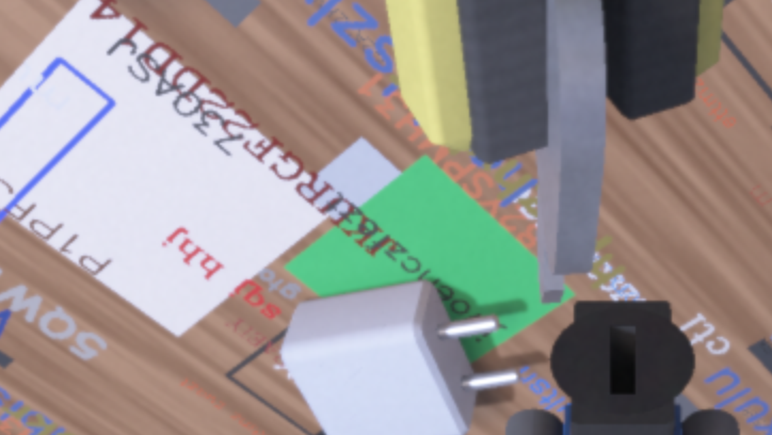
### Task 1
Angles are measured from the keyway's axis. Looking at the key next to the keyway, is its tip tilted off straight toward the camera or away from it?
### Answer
Its tip is tilted off away from the camera.
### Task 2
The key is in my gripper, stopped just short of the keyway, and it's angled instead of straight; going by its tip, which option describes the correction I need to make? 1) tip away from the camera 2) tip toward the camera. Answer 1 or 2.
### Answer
2
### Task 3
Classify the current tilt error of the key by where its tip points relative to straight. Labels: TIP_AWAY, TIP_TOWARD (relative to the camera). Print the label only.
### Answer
TIP_AWAY
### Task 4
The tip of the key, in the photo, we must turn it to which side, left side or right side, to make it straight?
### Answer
right
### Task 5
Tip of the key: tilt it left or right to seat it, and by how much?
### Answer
Right by 4°
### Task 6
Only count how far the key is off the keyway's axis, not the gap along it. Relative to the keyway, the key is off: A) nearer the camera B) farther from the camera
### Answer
B
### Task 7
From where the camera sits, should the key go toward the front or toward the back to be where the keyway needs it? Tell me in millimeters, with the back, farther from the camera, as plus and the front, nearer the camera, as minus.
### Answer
-2.4 mm
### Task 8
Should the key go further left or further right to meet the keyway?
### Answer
right
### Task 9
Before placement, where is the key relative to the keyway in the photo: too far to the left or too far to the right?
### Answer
It's too far to the left.
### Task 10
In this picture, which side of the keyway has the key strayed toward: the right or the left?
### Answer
It has strayed toward the left.
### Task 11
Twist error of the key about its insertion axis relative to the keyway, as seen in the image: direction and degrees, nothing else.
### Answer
counterclockwise 7°
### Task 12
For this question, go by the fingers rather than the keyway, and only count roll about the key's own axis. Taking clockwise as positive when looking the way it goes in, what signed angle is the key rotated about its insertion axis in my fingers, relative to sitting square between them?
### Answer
19°
